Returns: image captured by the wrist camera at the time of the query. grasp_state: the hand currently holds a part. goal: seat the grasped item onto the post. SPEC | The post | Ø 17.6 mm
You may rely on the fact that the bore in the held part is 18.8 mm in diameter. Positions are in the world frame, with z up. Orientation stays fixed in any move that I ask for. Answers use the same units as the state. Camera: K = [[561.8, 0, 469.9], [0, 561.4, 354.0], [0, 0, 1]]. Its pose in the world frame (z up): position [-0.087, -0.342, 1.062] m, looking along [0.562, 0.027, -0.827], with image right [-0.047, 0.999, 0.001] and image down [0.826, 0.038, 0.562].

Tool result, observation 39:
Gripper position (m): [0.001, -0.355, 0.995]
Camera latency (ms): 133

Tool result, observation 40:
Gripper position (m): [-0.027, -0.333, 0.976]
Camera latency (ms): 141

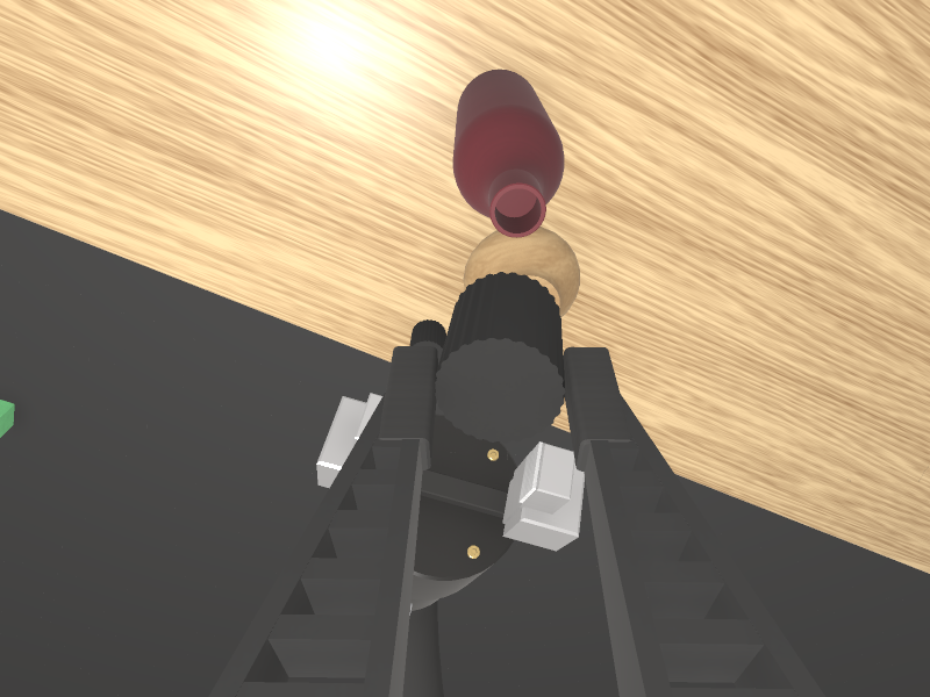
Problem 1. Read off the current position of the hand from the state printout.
[-0.027, -0.333, 0.976]
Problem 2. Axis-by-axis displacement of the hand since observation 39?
[-0.028, 0.022, -0.019]
